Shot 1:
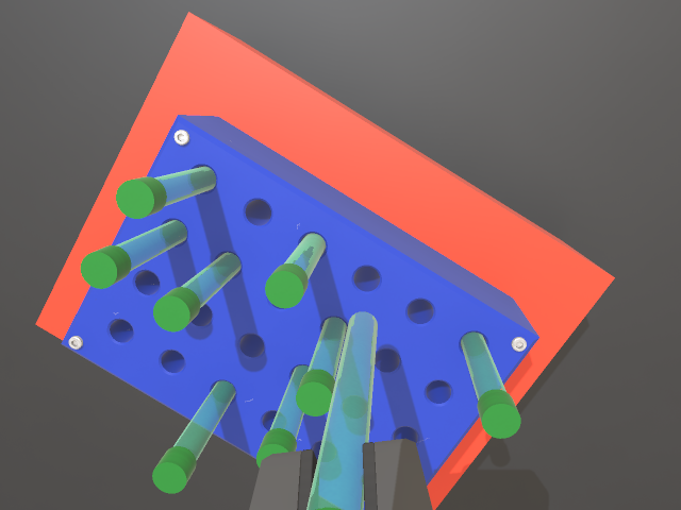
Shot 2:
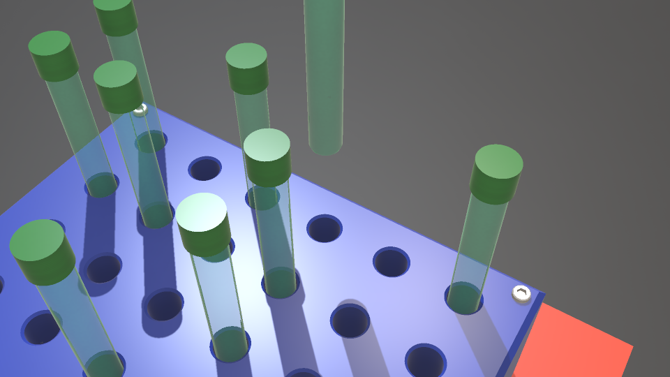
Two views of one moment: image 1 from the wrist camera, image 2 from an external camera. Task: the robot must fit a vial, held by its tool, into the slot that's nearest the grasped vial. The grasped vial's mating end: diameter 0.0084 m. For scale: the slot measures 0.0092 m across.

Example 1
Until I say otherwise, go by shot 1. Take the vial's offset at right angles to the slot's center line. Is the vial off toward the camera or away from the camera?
away from the camera

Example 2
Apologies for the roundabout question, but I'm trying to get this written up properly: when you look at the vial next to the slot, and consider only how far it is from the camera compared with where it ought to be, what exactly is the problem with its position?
It's too far from the camera

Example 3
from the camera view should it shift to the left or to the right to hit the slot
to the left

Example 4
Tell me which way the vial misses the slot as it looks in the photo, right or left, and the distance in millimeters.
Right, 1.1 millimeters

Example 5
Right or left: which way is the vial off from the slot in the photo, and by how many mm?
Right, 1.1 mm
